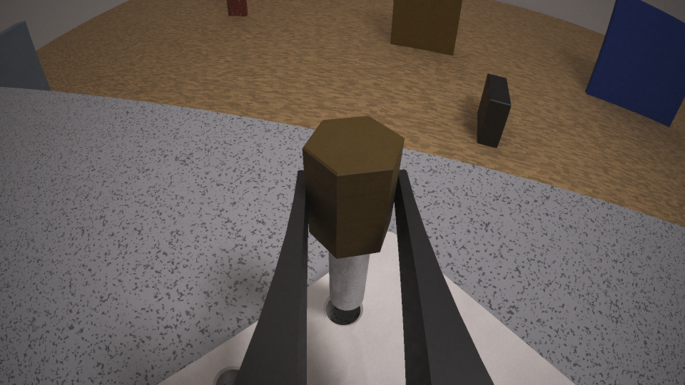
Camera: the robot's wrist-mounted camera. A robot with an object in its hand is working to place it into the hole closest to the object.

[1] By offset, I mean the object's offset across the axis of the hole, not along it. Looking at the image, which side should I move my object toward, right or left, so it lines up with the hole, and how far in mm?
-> Left, 1 mm
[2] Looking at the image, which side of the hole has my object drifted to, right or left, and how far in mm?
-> Right, 1 mm
